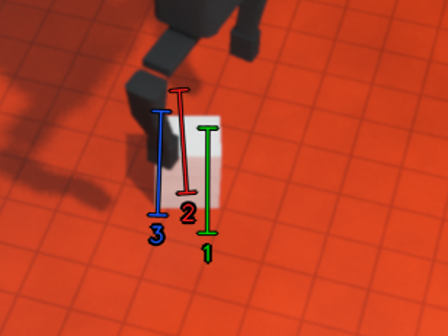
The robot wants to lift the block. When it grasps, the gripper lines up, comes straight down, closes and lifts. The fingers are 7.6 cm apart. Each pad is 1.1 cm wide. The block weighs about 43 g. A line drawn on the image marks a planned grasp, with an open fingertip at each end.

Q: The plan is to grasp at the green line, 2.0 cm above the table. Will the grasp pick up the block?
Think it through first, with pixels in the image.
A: Open fingertips: (207, 233) and (207, 128)
Way in: clear.
The fingers overlap it by 2.6 cm from their tips.
Width at the pads: 3.0 cm
Once gripped, the pads press on it head-on.
Weight: about 43 g
Center of mass: (187, 162), 1.2 cm horizontally from the middle of where it's gripped
The pads can hold that.
Answer: Yes.
